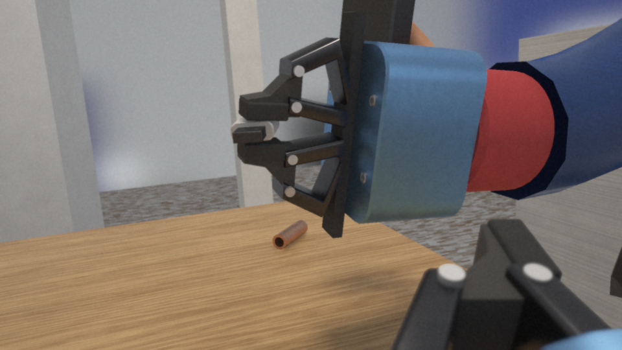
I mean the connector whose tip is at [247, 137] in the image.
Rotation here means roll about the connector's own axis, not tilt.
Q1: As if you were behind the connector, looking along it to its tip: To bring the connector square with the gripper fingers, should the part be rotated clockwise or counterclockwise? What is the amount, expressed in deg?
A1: counterclockwise, 9°

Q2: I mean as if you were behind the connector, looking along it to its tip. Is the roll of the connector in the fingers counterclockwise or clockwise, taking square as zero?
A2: clockwise

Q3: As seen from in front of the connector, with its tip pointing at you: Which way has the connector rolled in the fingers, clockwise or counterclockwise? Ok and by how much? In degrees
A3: counterclockwise, 9°
